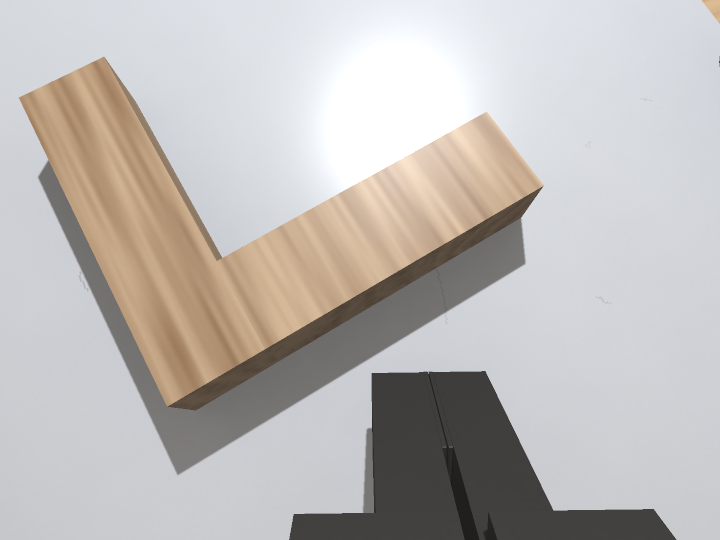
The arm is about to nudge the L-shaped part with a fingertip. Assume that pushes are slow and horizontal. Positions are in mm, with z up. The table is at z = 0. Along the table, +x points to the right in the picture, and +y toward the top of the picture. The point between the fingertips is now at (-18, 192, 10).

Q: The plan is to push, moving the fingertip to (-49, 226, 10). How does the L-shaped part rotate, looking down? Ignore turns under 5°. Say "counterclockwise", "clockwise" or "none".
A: none
